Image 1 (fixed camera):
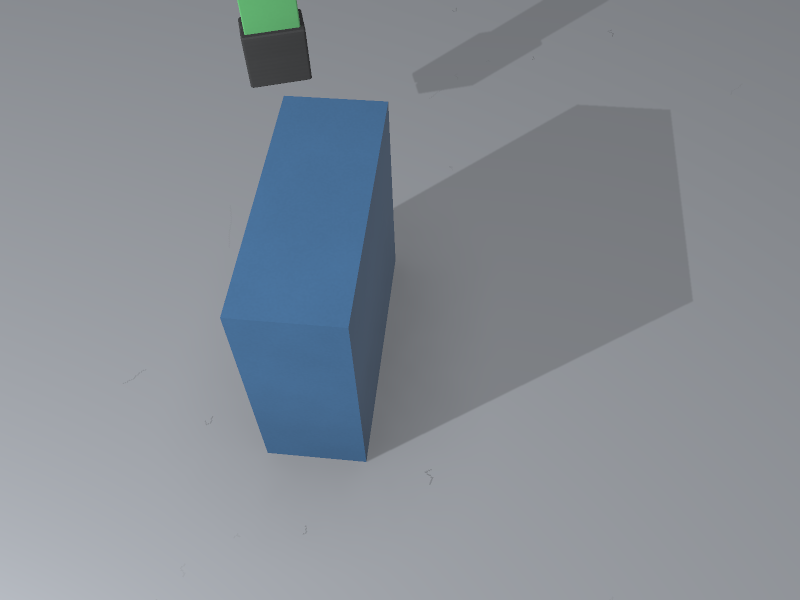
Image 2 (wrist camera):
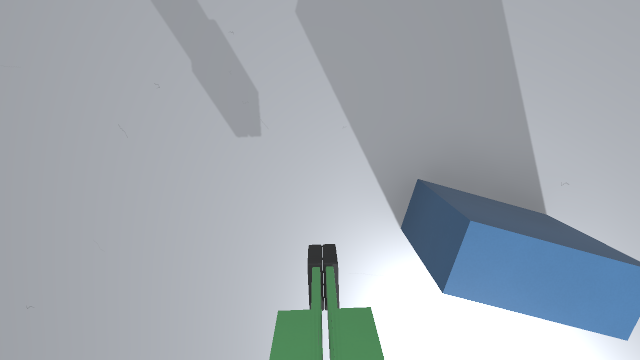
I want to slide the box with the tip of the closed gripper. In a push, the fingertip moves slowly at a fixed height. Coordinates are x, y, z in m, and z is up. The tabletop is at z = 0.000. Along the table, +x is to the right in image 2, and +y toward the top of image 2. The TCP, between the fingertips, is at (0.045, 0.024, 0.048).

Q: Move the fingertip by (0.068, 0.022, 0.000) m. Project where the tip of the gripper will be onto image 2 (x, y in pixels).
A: (465, 221)

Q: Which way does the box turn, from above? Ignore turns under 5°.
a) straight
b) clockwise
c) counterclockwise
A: b
